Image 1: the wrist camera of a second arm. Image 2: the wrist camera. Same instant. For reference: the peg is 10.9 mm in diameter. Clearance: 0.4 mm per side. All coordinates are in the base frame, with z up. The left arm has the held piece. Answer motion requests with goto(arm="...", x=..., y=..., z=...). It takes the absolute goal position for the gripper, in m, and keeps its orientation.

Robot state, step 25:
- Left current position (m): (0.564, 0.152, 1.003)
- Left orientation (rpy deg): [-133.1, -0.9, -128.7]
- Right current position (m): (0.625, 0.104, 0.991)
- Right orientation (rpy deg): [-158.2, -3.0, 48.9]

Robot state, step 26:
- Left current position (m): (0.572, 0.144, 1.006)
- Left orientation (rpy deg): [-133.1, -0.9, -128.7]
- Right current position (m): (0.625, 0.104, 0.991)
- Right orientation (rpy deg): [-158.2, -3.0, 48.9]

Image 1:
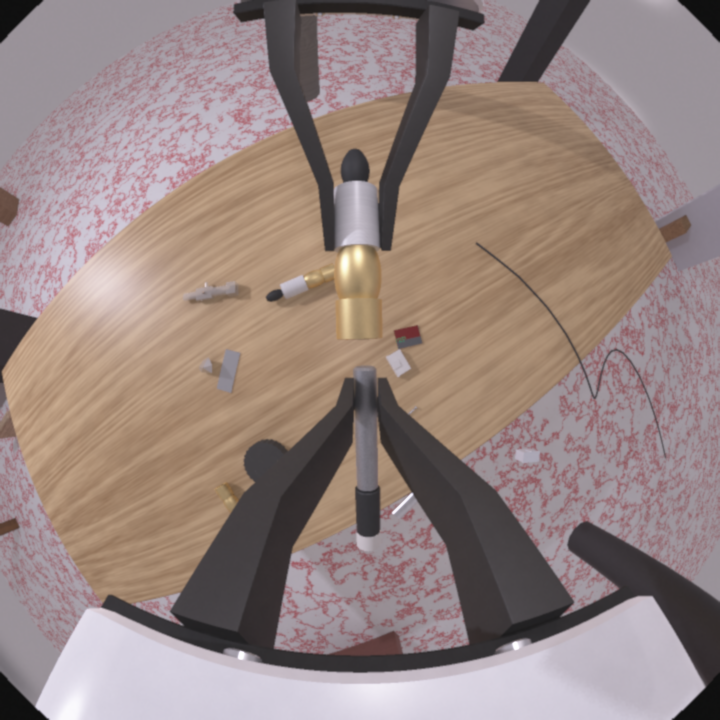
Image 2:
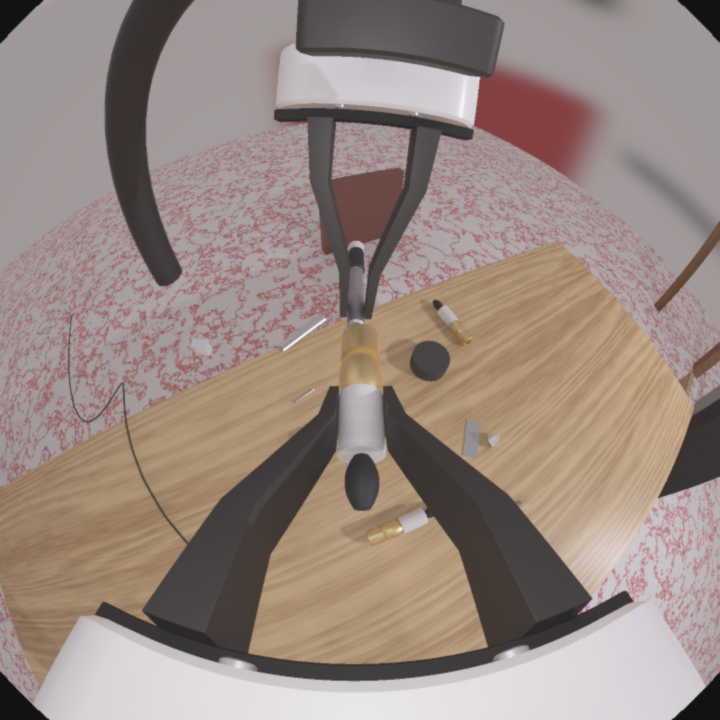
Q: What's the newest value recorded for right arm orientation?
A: [-158.2, -3.0, 48.9]
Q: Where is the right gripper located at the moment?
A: (0.625, 0.104, 0.991)
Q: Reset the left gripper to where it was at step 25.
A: goto(arm="left", x=0.564, y=0.152, z=1.003)
